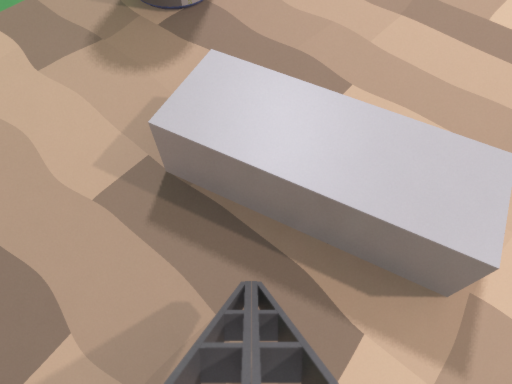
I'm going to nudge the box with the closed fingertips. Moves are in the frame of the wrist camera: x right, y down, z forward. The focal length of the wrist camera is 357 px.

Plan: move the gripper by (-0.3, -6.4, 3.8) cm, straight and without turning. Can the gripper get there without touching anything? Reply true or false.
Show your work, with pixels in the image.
Path of the gripper's tip: (251, 291) to (247, 147)
Height above the table: 3.2 cm to 3.2 cm
After 5.2 cm, a finger hits the box at (255, 175).
Answer: false
